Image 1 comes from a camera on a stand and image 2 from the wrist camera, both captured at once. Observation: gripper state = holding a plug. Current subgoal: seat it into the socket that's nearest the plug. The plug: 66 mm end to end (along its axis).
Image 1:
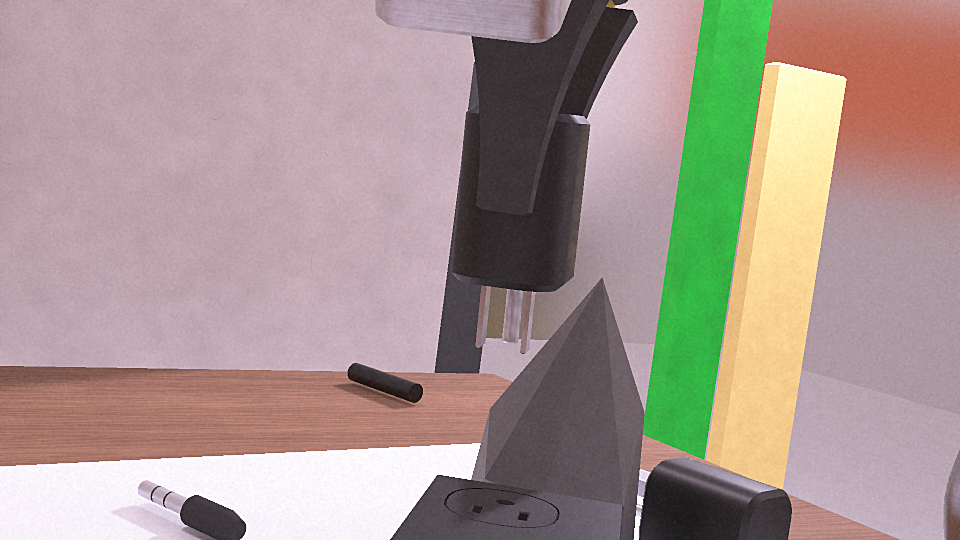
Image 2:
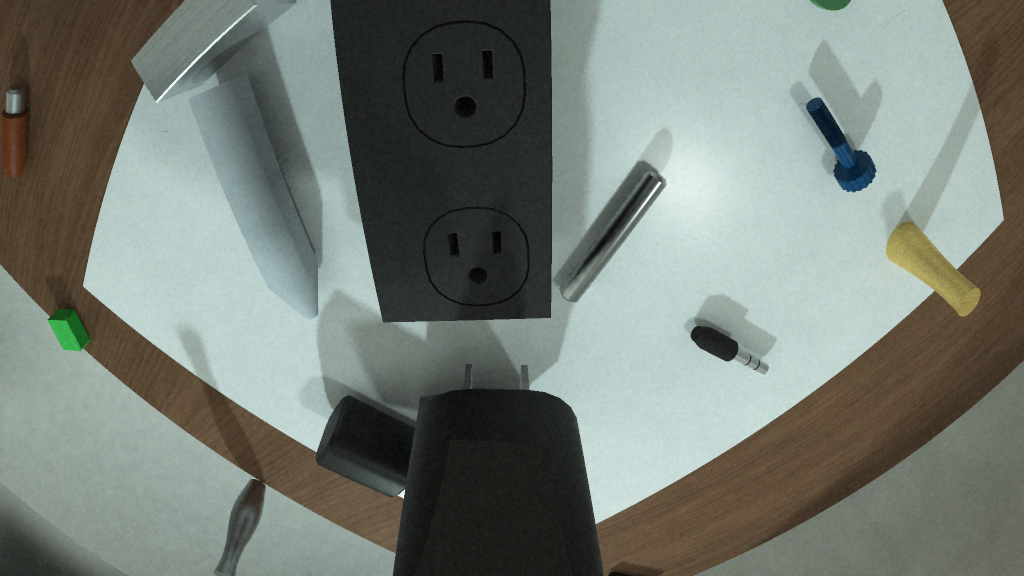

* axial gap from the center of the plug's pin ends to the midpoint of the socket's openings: 42.8 mm
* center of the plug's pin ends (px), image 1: (506, 345)

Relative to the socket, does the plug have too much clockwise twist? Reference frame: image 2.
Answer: Yes.
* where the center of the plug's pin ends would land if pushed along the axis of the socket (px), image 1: (486, 492)
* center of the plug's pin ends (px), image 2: (495, 390)
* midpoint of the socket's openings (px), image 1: (502, 507)

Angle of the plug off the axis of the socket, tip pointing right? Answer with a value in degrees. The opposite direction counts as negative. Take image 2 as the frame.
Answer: -1

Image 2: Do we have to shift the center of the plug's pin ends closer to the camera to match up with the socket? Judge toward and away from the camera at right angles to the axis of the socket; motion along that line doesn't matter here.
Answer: yes
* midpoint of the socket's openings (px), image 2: (476, 259)
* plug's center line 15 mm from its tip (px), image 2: (496, 436)
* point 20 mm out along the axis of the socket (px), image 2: (472, 296)

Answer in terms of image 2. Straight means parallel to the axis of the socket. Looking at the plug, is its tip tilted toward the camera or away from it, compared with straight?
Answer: away
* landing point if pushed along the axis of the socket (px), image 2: (498, 291)

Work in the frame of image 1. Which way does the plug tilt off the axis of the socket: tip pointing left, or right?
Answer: right
